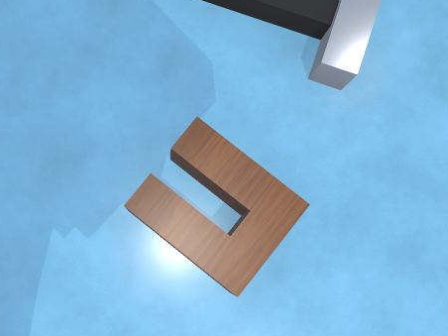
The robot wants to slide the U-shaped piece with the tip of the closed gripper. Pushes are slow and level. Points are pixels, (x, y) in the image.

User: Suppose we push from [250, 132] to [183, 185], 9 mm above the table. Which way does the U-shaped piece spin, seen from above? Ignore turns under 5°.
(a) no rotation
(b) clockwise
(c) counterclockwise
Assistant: c

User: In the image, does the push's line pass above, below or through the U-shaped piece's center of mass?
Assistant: Above it

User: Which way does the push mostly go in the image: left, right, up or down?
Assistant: left
